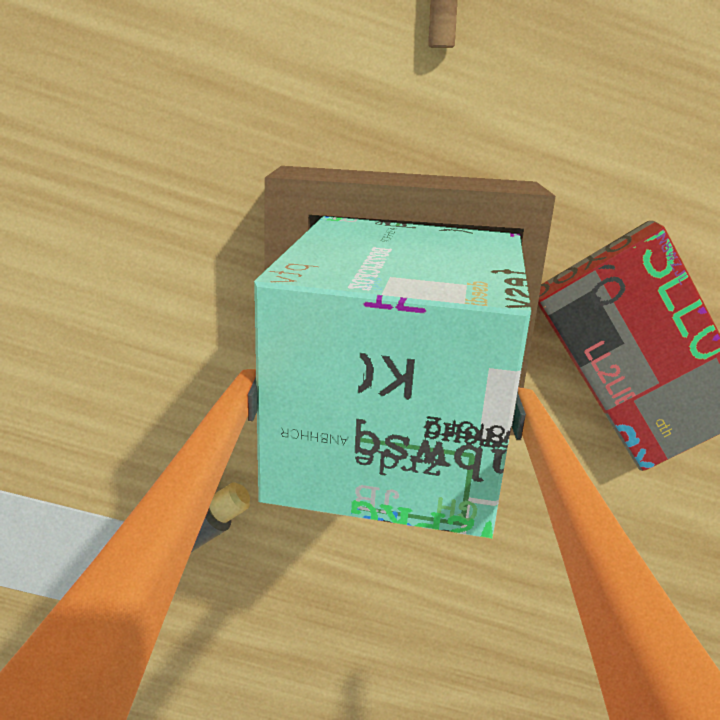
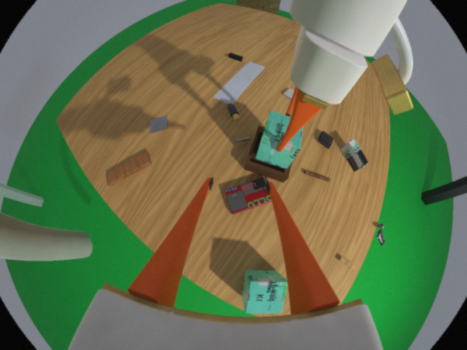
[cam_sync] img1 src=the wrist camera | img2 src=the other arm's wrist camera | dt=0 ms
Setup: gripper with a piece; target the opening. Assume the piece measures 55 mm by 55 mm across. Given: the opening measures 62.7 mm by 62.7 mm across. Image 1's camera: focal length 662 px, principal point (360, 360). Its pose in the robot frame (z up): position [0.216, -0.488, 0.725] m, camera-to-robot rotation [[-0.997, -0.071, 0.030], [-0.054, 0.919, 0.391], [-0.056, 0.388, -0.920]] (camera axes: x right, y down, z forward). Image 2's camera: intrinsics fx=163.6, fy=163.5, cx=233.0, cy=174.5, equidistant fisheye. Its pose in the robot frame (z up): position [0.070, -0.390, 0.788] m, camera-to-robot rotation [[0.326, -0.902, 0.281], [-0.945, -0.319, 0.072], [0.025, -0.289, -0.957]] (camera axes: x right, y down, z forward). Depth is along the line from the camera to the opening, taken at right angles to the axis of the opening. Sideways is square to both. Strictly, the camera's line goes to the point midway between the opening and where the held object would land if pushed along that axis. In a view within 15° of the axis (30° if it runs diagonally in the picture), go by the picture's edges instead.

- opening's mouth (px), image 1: (406, 323)
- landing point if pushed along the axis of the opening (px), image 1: (411, 309)

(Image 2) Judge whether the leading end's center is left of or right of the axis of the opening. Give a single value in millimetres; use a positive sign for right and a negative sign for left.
5
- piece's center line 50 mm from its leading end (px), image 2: (282, 133)
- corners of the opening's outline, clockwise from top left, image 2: (259, 131), (290, 142), (284, 172), (249, 160)
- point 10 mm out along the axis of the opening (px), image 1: (407, 334)

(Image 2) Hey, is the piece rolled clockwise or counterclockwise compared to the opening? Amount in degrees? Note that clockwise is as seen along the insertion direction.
0.0 degrees
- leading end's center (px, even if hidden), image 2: (274, 151)
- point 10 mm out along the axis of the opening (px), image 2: (272, 148)
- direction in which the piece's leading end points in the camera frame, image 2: [-0.03, 0.41, 0.91]
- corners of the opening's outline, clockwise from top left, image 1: (308, 214), (524, 228), (495, 420), (303, 406)
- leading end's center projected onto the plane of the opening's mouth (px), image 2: (273, 152)
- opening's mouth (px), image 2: (271, 151)
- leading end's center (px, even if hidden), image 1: (411, 316)
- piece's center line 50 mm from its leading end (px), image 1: (387, 391)

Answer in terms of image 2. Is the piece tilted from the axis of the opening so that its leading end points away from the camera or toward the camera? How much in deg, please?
toward, 6.5 degrees

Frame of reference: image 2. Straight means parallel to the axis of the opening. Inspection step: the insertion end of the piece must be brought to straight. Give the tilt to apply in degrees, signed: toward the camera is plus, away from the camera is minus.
-6.5°
